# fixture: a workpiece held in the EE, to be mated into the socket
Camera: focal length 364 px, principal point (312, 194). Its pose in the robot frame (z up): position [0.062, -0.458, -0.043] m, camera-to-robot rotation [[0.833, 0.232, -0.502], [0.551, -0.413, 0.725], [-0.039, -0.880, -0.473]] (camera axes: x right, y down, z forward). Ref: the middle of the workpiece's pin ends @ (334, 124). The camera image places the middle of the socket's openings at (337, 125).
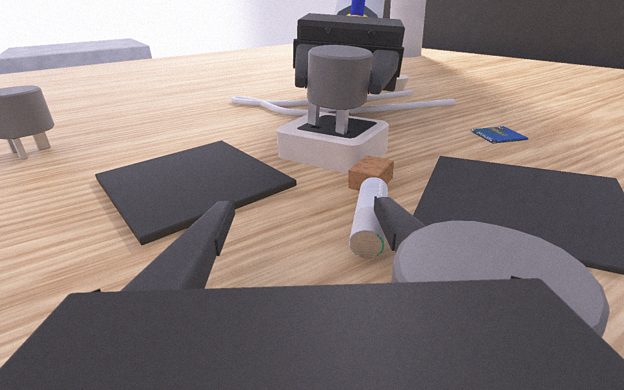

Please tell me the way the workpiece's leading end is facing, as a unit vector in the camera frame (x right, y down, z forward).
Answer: [-0.05, 0.85, 0.53]
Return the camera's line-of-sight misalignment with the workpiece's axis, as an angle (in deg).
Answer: 69°
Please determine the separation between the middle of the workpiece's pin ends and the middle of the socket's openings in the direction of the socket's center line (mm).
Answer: 1.7 mm
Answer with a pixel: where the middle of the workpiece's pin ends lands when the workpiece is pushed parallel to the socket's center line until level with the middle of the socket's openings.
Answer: (334, 127)
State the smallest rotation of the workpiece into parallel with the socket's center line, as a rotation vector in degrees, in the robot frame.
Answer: [0, -6, 0]
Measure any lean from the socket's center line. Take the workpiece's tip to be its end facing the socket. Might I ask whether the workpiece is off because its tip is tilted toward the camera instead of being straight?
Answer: No
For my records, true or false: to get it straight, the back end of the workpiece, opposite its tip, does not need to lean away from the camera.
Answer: False
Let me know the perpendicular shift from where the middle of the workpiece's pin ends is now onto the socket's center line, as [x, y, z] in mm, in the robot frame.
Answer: [0.0, 3.6, 0.0]
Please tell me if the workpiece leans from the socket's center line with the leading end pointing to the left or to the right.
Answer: left
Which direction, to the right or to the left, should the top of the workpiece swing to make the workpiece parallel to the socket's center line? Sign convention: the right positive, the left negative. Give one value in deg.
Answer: -5
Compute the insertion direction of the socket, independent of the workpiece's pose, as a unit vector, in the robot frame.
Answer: [0.00, 0.00, -1.00]
